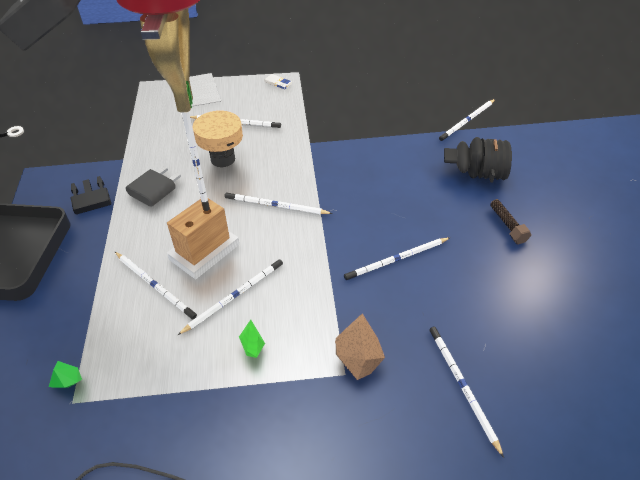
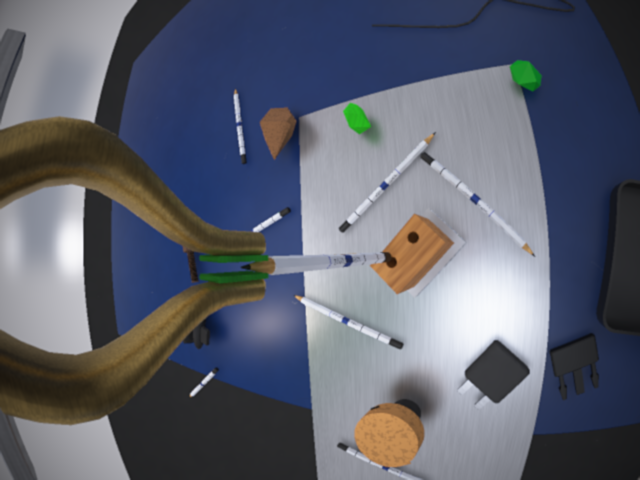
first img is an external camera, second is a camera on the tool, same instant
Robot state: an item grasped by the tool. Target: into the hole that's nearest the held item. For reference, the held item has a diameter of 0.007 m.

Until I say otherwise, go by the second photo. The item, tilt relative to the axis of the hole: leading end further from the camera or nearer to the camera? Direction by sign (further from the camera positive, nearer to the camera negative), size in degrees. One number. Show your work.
If it were straight, the item would be seen about 21° from end-on
It's seen about 21° from end-on
Its rear end leans 21 - 21 = 0°
So: 0

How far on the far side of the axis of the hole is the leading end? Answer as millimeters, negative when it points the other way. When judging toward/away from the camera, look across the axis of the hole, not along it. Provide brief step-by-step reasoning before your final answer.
The second photo: leading end at (387, 256), hole at (391, 262)
The first photo: leading end at (206, 209), hole at (207, 211)
Let g be the gap along the axis, d the offset away from the second photo's camera, and s the offset downward in the second photo
s ≈ -4.0 mm
In the second photo it looks 2.4 mm out along the axis: 0.35 g + 0.94 d + 0.02 s = 2.4
In the first photo it looks 1.9 mm out along the axis: 0.73 g - 0.08 d + 0.68 s = 1.9
Solving: g = 6.4 mm, d = 0.3 mm
So: +0.3
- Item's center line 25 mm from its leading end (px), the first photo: (202, 190)
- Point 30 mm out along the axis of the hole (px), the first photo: (202, 189)
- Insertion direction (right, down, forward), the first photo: [0.00, 0.68, 0.73]
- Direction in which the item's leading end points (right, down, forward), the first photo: [0.00, 0.68, 0.73]
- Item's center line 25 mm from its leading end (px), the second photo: (373, 258)
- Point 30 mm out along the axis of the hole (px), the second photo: (374, 264)
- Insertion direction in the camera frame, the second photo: [0.53, 0.03, 0.85]
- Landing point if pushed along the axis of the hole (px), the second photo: (390, 256)
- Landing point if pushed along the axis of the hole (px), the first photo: (207, 213)

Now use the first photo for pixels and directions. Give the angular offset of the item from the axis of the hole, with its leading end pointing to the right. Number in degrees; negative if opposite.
0

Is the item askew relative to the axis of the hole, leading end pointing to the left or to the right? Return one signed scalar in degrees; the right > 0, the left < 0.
0
